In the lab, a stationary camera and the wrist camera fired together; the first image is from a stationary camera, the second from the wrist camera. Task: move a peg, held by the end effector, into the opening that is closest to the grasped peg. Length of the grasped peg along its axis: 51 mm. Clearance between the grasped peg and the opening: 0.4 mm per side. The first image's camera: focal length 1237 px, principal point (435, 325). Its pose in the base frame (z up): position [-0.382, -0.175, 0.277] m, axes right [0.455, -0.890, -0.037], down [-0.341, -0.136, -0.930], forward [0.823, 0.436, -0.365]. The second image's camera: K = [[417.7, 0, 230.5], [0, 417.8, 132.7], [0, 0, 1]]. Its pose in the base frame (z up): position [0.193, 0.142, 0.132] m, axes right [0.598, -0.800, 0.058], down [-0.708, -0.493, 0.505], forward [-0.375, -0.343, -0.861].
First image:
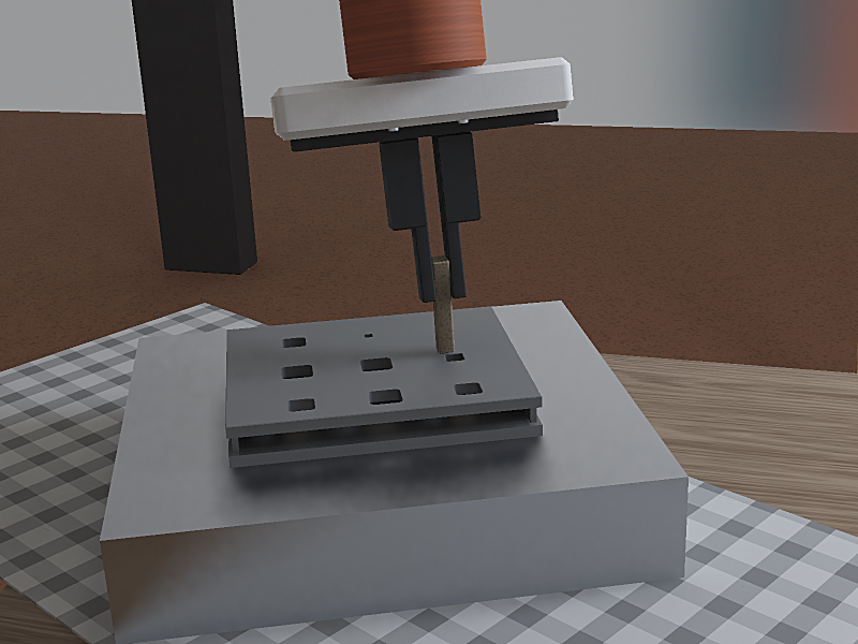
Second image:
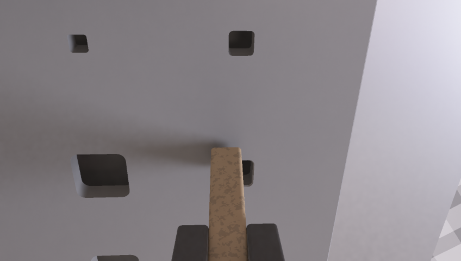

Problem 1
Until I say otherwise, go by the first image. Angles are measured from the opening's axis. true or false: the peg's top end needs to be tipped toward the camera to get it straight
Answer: false

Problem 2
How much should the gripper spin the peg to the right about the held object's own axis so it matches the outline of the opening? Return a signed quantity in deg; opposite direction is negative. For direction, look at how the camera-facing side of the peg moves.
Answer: -1.6

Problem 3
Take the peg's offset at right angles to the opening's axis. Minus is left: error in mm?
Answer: -4.4 mm

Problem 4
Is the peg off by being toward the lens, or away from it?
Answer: Away from the lens, 6.3 mm.

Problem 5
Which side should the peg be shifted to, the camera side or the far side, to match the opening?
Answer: The camera side, 6.3 mm.
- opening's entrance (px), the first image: (454, 357)
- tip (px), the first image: (445, 349)
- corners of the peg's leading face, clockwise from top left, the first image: (437, 347), (451, 345), (453, 352), (439, 354)
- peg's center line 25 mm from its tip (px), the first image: (442, 306)
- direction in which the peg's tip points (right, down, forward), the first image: [0.06, 0.89, 0.44]
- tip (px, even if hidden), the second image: (226, 158)
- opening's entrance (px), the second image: (237, 173)
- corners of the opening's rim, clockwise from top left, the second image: (221, 161), (253, 160), (251, 185), (221, 186)
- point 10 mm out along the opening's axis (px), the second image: (239, 195)
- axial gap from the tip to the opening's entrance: 1.6 mm
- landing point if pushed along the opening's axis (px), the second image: (225, 154)
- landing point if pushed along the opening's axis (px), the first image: (445, 352)

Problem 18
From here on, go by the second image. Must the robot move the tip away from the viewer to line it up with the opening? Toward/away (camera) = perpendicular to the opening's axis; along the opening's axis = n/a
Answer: yes

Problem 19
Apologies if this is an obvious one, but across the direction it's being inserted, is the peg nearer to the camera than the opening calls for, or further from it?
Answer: nearer
